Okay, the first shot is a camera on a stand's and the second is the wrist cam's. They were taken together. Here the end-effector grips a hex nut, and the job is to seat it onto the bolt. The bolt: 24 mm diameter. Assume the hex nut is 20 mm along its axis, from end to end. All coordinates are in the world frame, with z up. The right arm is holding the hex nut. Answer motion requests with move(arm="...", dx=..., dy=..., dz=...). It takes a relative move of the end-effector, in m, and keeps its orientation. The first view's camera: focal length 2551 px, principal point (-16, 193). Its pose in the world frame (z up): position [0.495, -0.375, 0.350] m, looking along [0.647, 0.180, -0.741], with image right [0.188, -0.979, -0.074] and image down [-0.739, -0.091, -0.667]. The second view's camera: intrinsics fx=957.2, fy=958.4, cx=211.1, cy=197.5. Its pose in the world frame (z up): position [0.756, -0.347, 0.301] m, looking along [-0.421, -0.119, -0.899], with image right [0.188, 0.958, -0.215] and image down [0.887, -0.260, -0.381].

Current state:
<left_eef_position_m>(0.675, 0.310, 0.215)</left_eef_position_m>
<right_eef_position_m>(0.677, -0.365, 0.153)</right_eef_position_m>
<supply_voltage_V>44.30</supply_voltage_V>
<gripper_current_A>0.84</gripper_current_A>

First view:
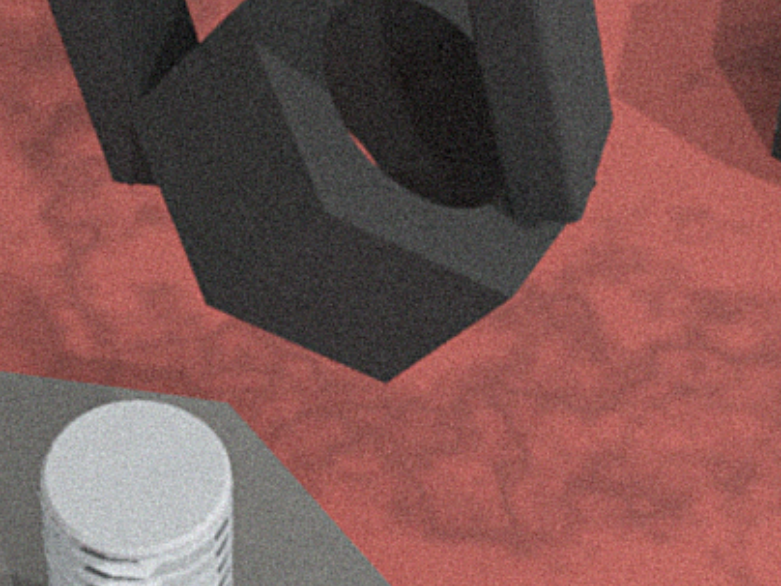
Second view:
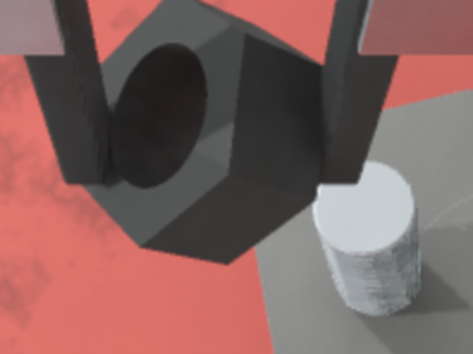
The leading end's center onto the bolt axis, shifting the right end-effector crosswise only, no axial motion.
move(arm="right", dx=-0.003, dy=0.019, dz=0.000)
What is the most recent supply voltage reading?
44.30 V
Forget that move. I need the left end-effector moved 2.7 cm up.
move(arm="left", dx=0.000, dy=0.000, dz=0.027)
